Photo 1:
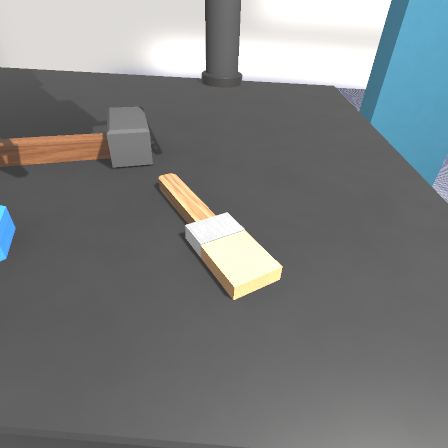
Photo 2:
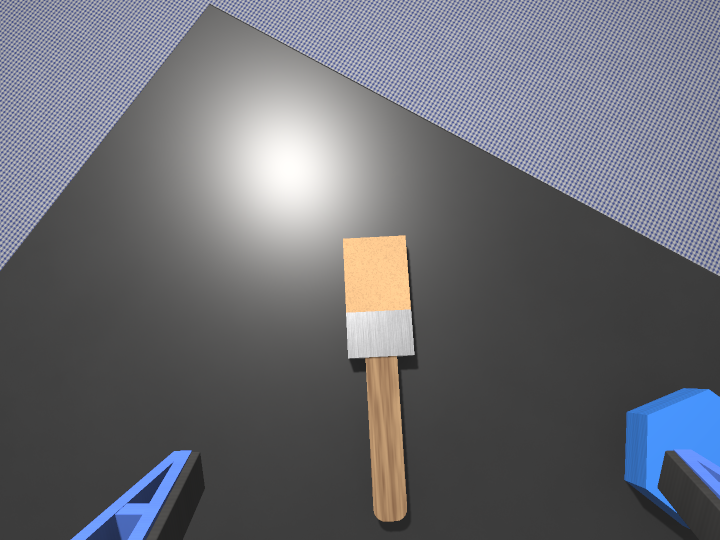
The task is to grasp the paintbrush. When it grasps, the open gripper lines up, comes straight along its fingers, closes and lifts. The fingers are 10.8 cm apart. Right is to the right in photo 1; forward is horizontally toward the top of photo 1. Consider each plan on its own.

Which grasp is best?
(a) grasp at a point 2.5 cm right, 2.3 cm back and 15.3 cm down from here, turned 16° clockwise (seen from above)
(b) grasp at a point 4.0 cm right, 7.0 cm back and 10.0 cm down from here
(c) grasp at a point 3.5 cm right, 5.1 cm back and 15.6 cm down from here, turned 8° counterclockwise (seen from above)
(c)

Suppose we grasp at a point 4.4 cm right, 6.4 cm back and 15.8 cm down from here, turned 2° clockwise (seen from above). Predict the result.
It's held firmly, and lifts cleanly.

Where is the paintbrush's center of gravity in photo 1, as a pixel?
(208, 227)

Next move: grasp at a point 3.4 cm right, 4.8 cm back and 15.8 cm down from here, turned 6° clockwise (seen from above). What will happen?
It's held firmly, and lifts cleanly.

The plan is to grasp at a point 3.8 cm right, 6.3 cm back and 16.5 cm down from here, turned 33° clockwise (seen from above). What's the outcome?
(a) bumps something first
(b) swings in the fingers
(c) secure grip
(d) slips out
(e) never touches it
a

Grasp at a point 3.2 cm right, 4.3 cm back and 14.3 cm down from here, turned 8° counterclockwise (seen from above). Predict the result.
The fingers miss it, and close on air.
